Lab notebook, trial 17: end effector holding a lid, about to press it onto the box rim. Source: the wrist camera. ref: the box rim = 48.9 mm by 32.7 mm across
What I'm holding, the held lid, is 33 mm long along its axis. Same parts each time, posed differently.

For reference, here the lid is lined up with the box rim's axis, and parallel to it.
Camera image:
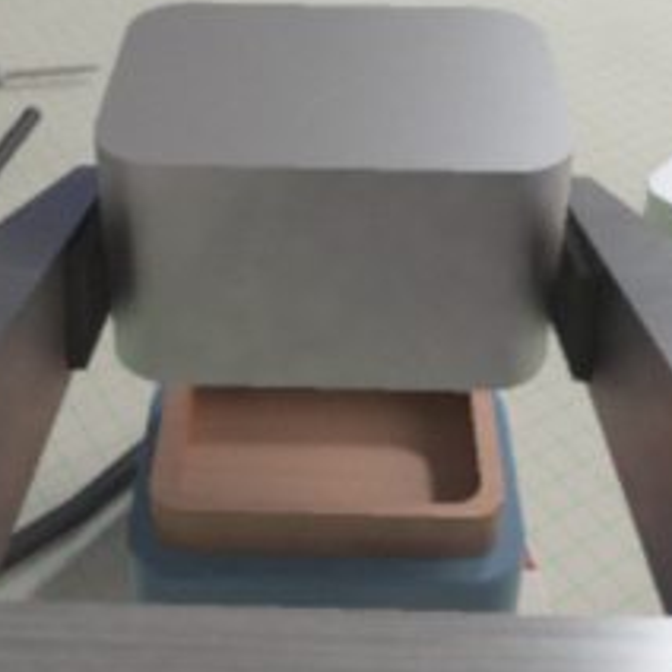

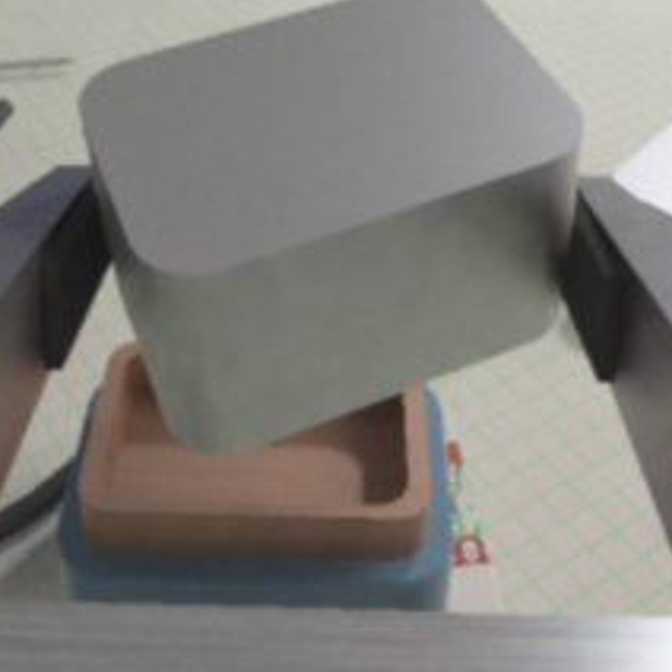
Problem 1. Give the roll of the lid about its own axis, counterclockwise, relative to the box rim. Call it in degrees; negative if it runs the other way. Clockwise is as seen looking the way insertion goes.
23
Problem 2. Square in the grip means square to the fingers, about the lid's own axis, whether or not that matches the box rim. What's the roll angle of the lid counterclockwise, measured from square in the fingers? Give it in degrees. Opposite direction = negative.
24
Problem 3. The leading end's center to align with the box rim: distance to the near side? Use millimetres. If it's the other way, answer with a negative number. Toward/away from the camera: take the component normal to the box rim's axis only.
0.7
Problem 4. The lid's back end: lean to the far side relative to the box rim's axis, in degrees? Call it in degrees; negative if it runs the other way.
-8
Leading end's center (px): (334, 287)
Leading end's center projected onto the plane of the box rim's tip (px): (331, 417)

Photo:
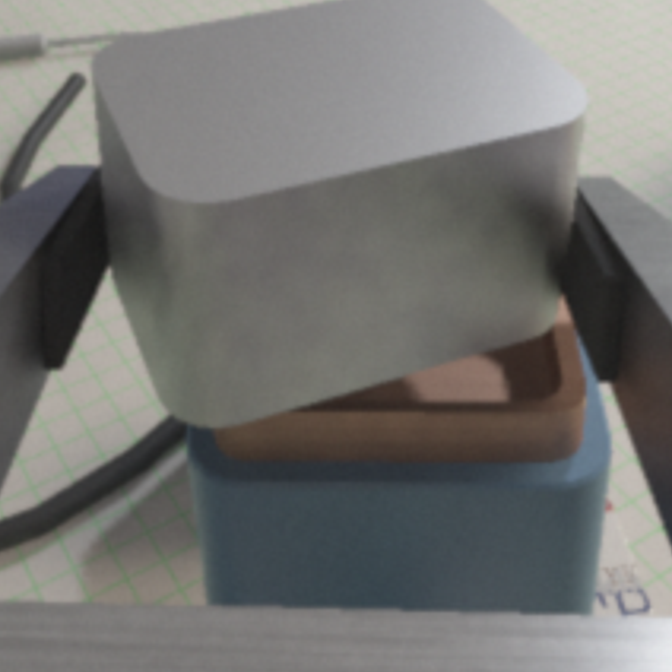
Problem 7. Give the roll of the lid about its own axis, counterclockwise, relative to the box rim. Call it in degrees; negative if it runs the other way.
24
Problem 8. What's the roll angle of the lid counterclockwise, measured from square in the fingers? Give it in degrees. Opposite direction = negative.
23
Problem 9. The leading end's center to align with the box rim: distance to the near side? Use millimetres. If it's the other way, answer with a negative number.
0.5
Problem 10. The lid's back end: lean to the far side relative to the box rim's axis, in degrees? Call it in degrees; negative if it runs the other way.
0
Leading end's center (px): (330, 284)
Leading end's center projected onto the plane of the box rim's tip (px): (332, 322)

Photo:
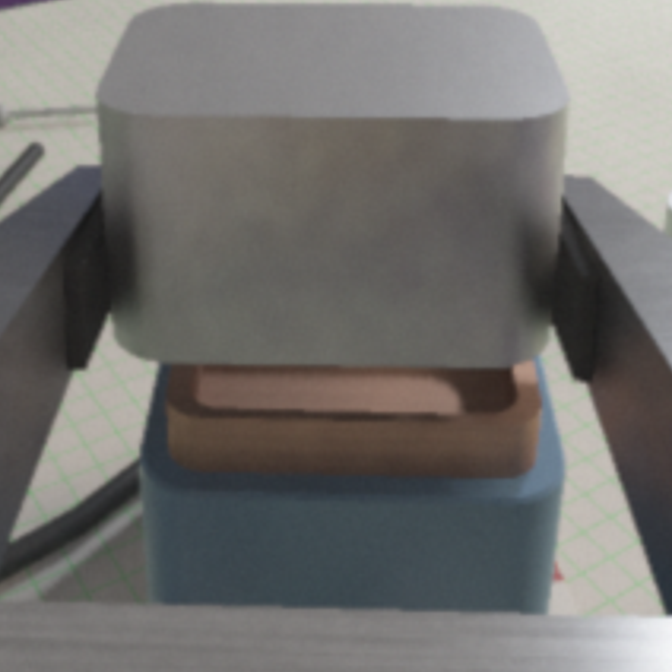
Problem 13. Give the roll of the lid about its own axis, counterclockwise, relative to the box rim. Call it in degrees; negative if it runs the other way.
0
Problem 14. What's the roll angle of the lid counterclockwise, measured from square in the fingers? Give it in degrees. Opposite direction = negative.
0
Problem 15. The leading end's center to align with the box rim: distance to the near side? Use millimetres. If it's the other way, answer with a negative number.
-0.7
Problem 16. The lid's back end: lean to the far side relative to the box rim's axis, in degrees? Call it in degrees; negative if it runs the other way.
2
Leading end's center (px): (331, 280)
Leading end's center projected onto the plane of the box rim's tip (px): (330, 343)

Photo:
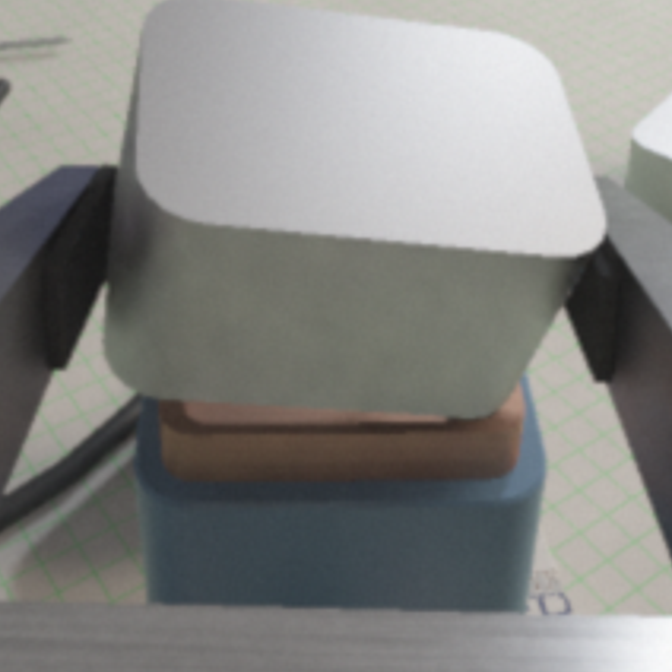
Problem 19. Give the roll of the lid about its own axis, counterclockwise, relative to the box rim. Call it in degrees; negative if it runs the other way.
5
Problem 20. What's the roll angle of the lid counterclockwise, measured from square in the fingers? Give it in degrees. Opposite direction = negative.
6
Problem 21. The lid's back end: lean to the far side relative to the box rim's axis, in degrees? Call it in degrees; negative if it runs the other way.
-10
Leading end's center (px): (308, 286)
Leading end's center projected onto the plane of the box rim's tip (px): (307, 344)
